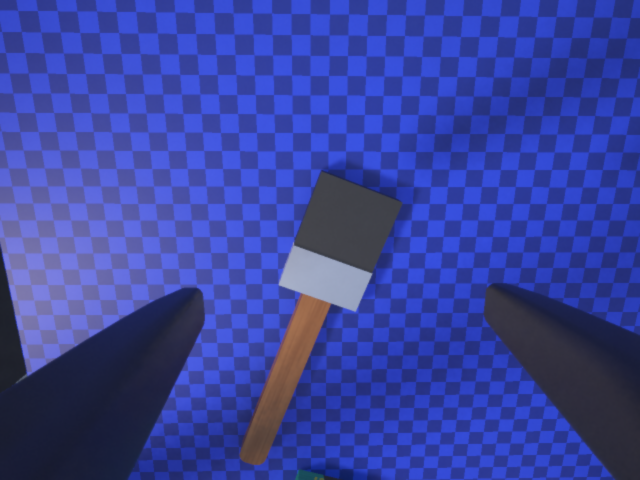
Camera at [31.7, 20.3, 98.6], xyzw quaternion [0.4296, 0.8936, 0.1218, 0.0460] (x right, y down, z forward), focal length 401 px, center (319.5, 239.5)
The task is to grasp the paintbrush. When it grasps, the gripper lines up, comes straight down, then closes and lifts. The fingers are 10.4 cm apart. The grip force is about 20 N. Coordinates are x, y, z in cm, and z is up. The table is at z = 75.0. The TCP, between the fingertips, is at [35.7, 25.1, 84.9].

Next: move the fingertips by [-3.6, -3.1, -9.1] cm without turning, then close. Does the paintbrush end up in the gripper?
No
